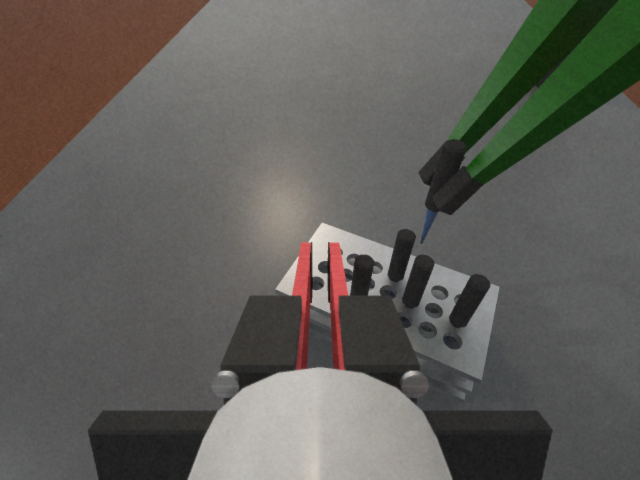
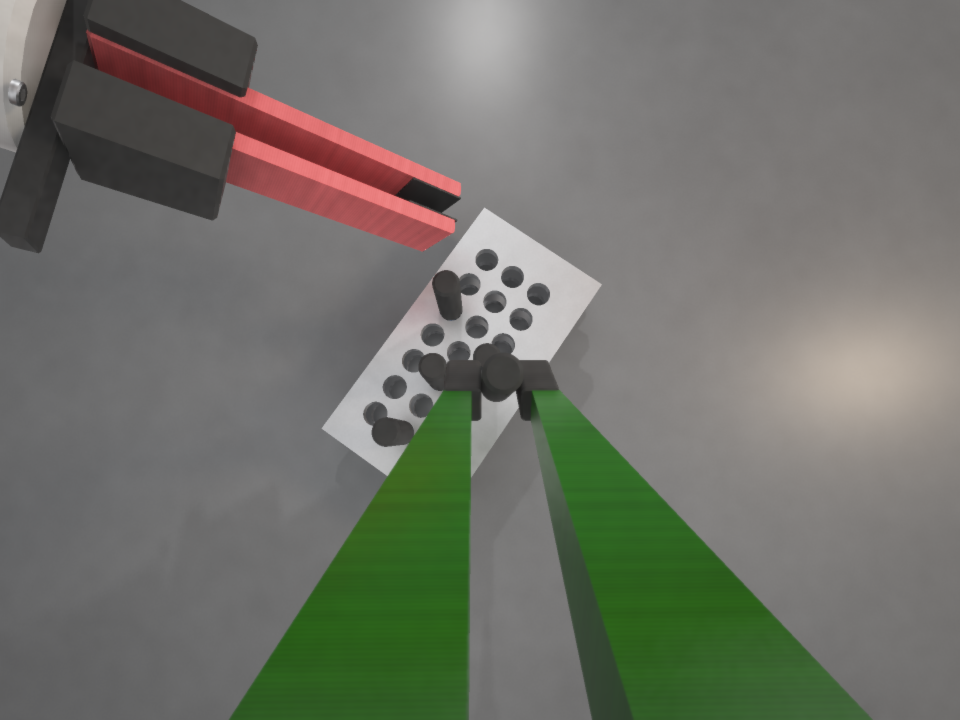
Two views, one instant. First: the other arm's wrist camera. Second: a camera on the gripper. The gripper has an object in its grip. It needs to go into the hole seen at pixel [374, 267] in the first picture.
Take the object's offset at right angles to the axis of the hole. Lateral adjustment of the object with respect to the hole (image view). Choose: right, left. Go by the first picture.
Left

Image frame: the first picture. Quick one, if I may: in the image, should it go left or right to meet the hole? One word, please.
left

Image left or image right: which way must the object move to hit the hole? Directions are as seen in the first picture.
Image left
